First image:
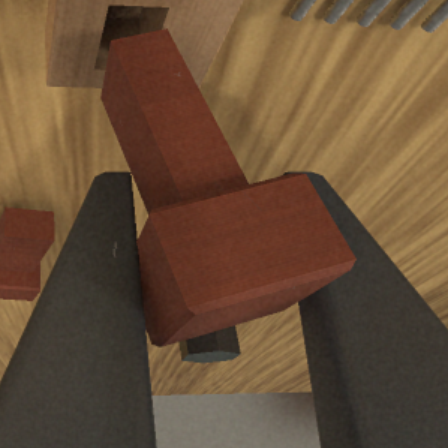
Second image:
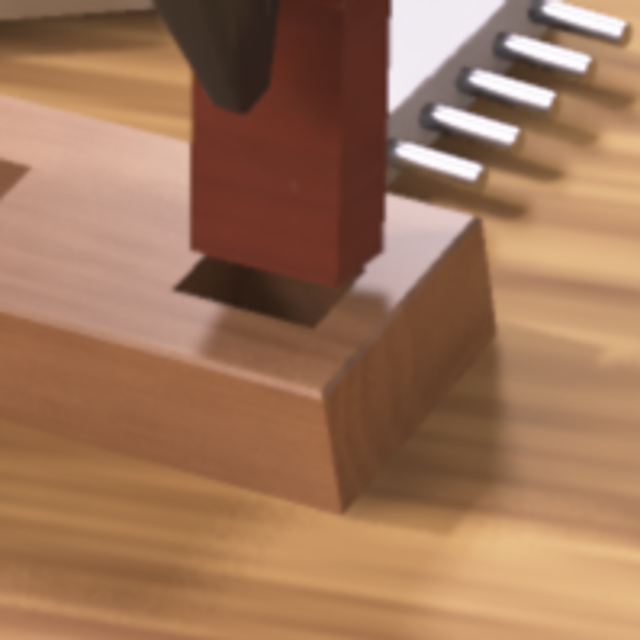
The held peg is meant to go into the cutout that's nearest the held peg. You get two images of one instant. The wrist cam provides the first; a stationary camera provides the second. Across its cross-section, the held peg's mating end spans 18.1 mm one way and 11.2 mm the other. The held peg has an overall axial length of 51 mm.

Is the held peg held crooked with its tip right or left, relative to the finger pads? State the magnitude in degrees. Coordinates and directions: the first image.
Left, 15.3°

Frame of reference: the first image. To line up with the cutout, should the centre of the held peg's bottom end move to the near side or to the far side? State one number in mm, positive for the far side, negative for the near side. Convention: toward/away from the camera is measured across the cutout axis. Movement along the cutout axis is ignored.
-2.6

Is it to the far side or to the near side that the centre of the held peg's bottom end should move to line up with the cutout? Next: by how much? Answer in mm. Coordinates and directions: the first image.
Near side, 2.6 mm

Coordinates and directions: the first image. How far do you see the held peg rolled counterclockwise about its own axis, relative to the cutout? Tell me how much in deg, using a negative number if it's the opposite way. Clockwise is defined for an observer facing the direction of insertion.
3.5

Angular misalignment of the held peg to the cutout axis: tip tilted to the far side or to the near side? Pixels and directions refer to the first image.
Near side

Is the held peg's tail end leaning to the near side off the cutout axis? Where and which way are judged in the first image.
No
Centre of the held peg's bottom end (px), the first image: (131, 65)
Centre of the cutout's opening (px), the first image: (129, 40)
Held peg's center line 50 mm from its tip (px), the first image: (244, 309)
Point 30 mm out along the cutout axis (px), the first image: (146, 170)
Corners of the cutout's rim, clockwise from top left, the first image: (108, 5), (169, 7), (146, 71), (93, 69)
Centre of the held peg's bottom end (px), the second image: (287, 251)
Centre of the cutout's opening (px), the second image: (269, 280)
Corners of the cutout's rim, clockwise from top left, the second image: (225, 232), (367, 269), (314, 329), (171, 290)
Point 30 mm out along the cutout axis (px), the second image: (231, 55)
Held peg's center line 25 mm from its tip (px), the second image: (291, 37)
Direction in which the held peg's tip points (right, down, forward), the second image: [-0.07, 0.86, 0.51]
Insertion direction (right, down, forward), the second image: [0.06, 0.73, 0.68]
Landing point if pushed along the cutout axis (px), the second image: (292, 282)
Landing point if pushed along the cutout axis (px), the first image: (129, 49)

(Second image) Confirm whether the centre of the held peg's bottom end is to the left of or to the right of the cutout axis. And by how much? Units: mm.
Right, 2.4 mm

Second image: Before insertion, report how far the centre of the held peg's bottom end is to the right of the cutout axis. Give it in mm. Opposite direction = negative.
2.4
